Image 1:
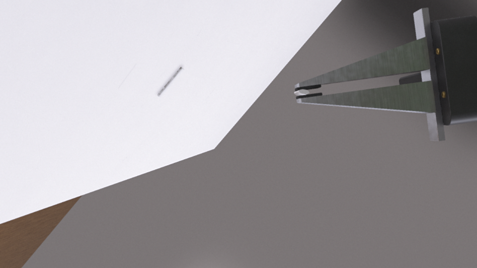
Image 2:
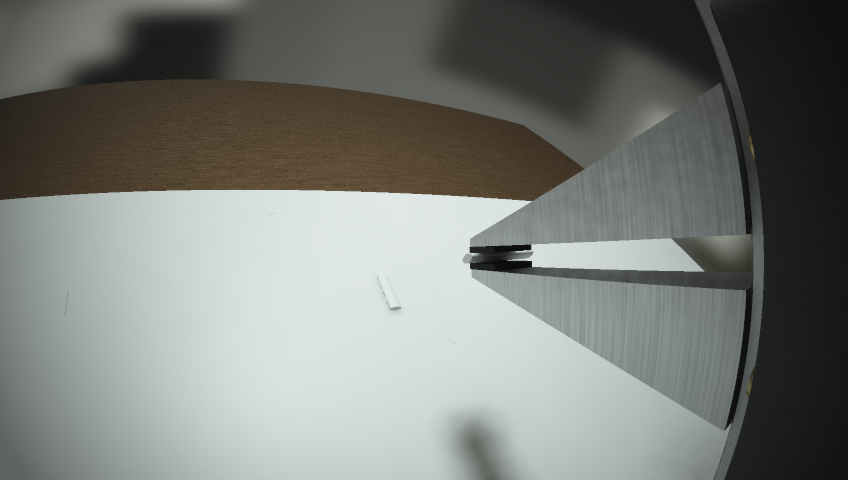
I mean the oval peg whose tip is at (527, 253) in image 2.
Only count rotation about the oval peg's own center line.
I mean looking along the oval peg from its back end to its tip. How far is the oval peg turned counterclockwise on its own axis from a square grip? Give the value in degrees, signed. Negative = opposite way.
15.7
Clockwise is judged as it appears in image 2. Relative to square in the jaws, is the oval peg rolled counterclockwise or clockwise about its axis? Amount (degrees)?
counterclockwise, 15.7°
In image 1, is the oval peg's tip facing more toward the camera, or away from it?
toward
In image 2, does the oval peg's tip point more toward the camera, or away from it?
away
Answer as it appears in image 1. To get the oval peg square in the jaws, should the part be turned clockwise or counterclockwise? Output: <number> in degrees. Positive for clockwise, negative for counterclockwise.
-15.7
